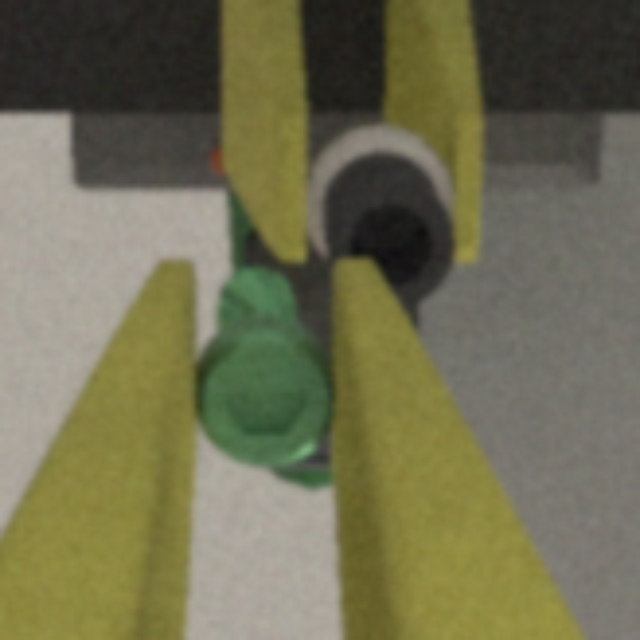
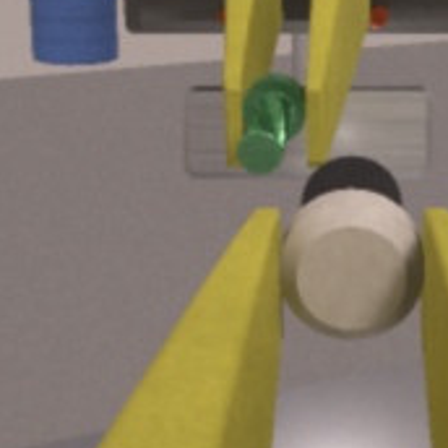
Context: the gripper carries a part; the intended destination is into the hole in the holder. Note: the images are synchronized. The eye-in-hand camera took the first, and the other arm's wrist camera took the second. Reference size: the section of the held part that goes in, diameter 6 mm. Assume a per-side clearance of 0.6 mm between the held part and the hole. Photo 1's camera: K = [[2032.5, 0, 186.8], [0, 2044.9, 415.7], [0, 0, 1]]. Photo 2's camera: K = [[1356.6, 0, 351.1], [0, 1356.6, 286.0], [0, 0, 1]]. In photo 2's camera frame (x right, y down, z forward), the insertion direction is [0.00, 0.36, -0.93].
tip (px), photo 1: (254, 302)
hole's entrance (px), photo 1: (390, 246)
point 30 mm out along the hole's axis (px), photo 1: (414, 330)
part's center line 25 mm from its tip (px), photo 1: (265, 396)
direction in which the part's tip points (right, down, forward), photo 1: [0.00, -0.30, 0.95]
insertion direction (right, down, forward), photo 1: [0.04, -0.29, 0.96]
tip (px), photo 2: (259, 153)
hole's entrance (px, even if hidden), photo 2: (351, 204)
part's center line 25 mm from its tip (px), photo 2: (276, 105)
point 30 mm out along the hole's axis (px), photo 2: (351, 136)
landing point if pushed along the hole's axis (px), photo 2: (247, 205)
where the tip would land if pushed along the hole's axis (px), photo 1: (256, 244)

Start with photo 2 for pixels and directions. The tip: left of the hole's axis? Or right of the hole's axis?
left

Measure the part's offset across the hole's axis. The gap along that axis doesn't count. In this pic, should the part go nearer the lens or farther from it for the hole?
Nearer

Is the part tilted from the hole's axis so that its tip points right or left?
left

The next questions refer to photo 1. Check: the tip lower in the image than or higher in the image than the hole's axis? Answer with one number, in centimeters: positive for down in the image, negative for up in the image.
0.00
